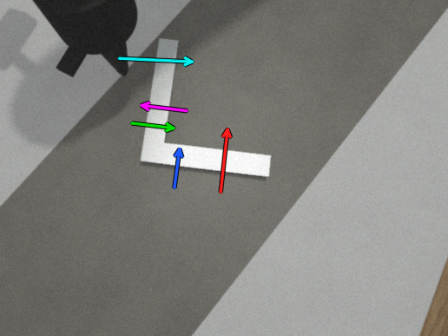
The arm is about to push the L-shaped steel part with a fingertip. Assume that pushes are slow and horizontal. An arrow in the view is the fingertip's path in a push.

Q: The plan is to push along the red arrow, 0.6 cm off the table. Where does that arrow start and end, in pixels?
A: From (220, 191) to (227, 129)

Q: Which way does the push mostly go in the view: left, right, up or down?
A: up

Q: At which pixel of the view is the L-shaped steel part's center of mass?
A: (184, 127)

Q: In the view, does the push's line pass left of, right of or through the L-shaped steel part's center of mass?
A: Right of it

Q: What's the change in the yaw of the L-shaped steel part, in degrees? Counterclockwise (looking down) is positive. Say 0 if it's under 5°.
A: 26
